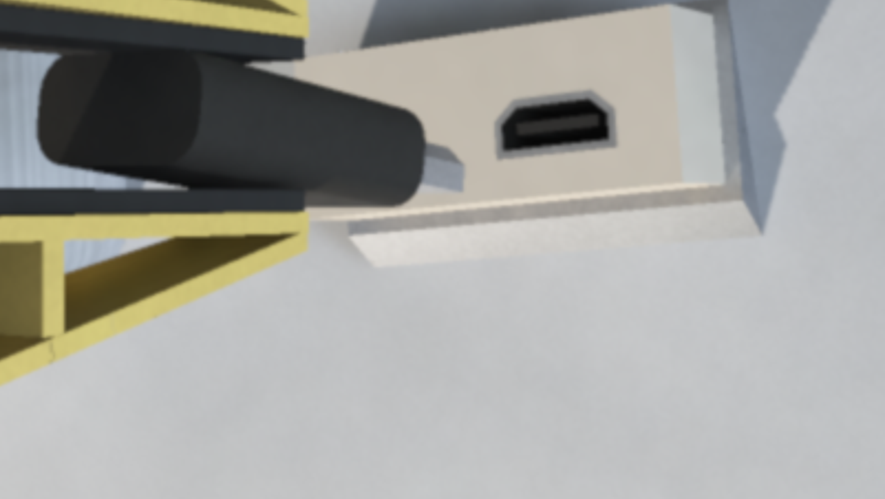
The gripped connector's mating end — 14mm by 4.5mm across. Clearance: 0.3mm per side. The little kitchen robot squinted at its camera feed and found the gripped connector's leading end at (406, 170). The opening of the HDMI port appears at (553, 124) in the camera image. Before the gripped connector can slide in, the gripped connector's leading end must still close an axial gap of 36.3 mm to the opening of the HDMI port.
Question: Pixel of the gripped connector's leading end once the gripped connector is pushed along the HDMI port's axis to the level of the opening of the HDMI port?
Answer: (579, 176)
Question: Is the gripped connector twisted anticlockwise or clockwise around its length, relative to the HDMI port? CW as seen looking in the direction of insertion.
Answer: Clockwise
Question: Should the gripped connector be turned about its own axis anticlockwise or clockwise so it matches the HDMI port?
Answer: Anticlockwise
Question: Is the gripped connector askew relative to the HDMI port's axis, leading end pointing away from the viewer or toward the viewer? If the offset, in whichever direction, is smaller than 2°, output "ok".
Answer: ok
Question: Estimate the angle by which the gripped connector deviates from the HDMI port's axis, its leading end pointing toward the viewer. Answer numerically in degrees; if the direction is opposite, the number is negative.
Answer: 1
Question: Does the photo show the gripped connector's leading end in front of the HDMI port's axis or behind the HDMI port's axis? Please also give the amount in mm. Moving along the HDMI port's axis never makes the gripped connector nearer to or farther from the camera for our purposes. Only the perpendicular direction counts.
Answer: In front, 3.9 mm
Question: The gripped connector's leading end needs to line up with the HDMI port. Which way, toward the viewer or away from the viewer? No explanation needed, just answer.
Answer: Away
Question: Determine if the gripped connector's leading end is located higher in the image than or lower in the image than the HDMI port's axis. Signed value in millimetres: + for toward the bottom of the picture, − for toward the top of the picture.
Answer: 6.1
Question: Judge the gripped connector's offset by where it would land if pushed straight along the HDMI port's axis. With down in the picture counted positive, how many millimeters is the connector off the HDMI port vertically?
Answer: 6.1 mm
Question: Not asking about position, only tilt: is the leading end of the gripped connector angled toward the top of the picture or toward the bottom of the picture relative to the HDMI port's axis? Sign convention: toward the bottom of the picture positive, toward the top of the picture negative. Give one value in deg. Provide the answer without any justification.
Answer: 6
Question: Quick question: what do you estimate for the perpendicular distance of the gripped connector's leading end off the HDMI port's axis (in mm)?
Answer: 7.2 mm
